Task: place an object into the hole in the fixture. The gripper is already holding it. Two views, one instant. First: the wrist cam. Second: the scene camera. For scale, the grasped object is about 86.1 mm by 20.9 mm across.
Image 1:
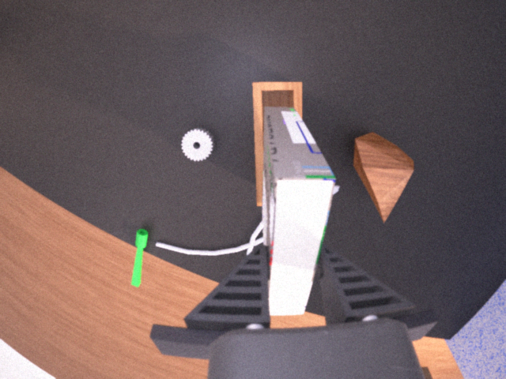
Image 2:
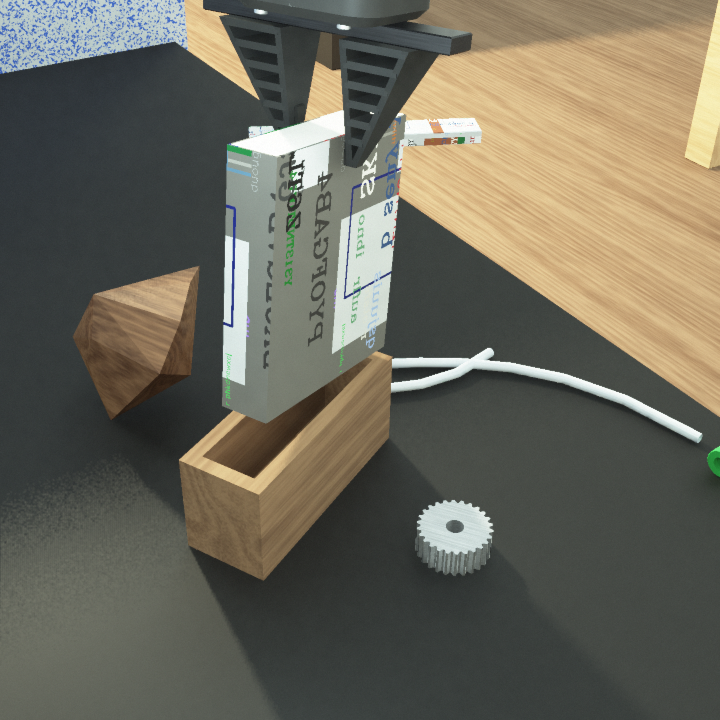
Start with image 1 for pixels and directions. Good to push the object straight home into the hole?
No. Swing the object's back end 9° toward the top of the picture, pivoting on its leading end. Roll it 2° counterclockwise, as seen from its back end. Move the object 1.5 mm right and 9.5 mm toward the top of the picture. Then guide it straight in.
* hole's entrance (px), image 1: [278, 147]
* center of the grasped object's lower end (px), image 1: [276, 162]
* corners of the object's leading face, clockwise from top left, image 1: [264, 106], [294, 107], [286, 208], [262, 208]
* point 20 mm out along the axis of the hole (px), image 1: [280, 153]
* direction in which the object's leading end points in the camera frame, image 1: [0.00, -0.53, 0.85]
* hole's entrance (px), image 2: [292, 404]
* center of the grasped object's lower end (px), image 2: [308, 374]
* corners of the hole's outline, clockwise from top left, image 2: [202, 456], [324, 342], [372, 359], [254, 478]
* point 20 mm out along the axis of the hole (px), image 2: [291, 365]
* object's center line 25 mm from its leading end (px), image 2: [311, 318]
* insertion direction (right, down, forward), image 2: [-0.02, 0.81, 0.59]
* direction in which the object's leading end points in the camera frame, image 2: [-0.08, 0.89, 0.45]
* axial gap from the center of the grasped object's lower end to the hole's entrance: 10.5 mm
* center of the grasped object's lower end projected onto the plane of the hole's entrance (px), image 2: [308, 394]
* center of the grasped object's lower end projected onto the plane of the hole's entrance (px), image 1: [276, 158]
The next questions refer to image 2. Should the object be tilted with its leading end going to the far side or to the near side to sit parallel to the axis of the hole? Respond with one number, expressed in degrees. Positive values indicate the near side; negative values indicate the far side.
-9
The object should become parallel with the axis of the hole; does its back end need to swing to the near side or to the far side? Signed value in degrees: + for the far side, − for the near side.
-9
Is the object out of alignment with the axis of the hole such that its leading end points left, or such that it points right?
left
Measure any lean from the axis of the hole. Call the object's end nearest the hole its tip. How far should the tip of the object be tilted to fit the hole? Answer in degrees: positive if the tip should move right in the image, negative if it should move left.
+4°
